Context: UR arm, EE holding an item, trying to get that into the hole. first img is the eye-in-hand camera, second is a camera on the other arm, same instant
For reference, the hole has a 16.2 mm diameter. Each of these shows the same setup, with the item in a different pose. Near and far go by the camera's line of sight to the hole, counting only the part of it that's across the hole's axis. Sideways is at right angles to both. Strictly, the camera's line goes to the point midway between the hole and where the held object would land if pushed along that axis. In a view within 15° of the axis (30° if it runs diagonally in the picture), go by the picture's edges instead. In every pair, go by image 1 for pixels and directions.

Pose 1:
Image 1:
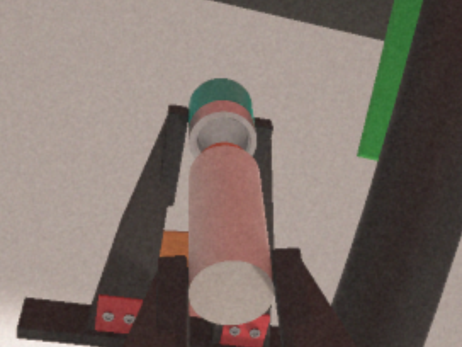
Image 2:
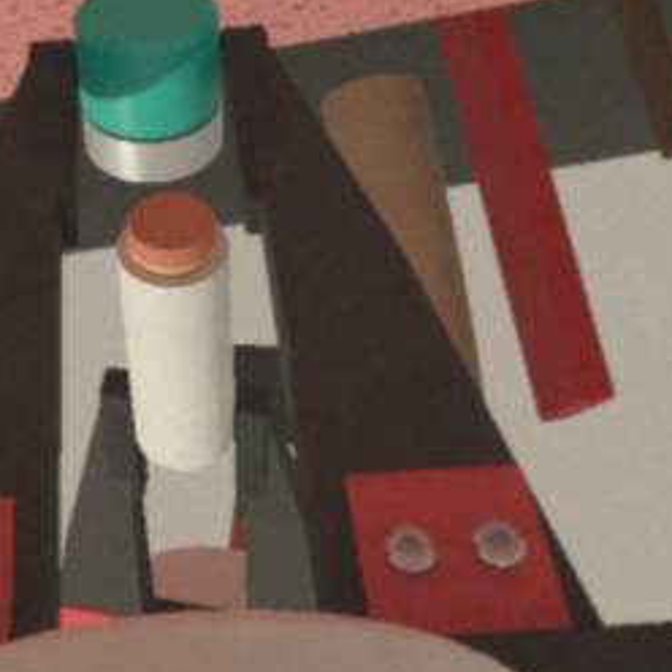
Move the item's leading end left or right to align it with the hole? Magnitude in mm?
0.3 mm right
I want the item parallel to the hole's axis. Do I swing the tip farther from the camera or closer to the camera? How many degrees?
0 degrees
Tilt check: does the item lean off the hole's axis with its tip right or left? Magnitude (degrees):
0 degrees
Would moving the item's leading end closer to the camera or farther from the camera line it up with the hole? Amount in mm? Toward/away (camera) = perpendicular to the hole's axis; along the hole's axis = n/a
6.5 mm farther
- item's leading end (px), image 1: (223,164)
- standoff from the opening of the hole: 23.3 mm

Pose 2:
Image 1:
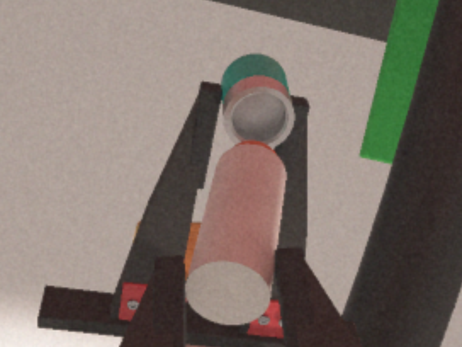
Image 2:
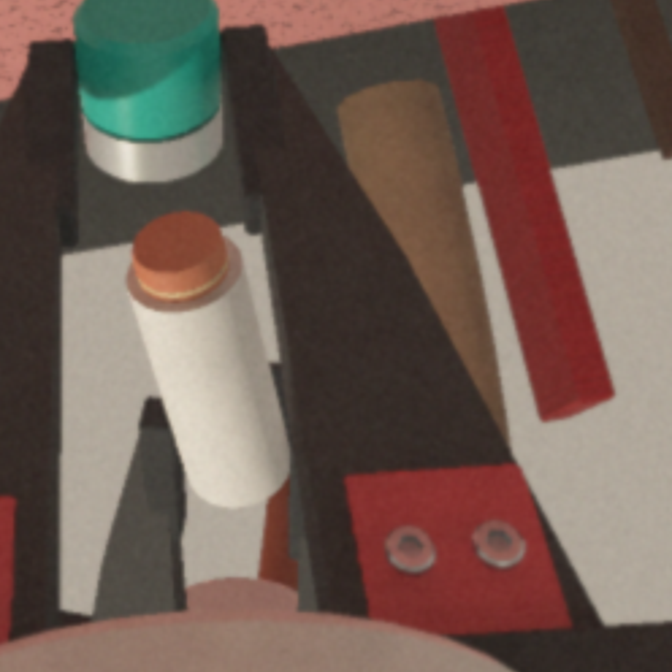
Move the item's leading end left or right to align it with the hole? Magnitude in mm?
3.4 mm right
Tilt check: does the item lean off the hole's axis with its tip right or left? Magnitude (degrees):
10 degrees right
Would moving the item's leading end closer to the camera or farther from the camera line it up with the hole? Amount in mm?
2.7 mm closer
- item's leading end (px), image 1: (252,162)
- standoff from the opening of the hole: 18.9 mm

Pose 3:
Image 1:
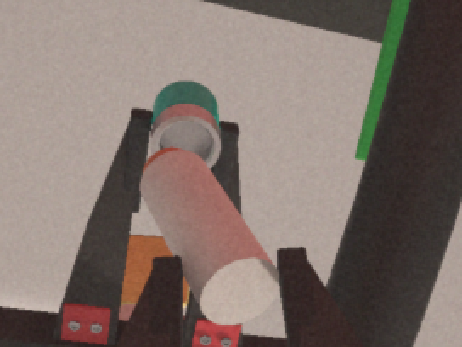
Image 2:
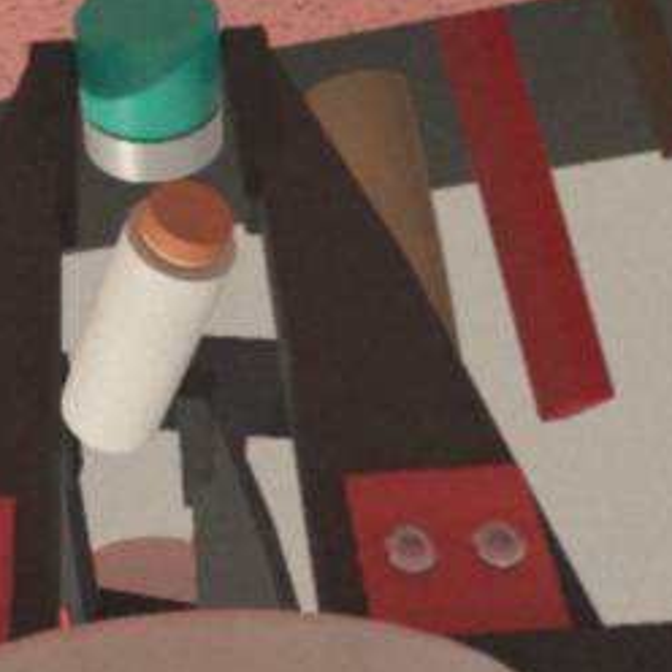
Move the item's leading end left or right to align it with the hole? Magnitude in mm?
5.1 mm right
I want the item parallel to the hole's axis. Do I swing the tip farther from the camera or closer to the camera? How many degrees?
1 degree closer
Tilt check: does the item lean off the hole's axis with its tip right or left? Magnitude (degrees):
19 degrees left
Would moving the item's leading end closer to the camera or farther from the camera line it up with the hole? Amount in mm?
3.1 mm farther
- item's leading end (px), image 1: (167,170)
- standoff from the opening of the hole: 18.2 mm

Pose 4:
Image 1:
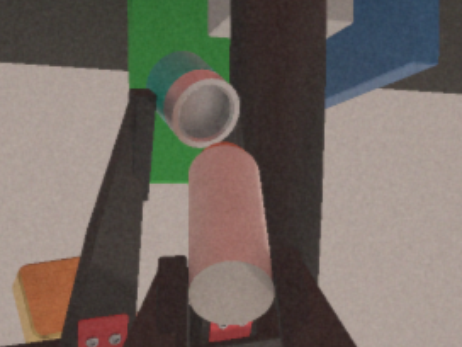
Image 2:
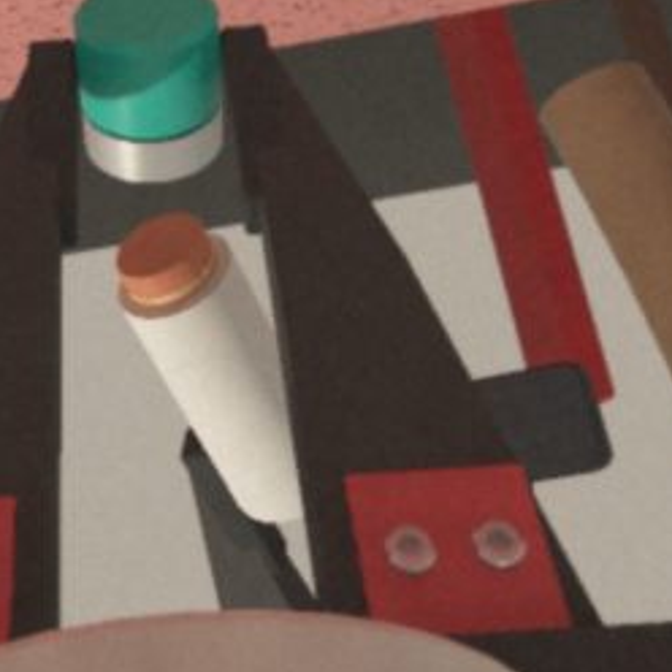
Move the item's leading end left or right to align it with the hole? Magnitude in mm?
6.3 mm right
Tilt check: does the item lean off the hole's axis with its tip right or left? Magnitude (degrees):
19 degrees right
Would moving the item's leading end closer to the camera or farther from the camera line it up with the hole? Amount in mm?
6.7 mm closer
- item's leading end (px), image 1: (222,164)
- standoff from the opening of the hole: 14.2 mm
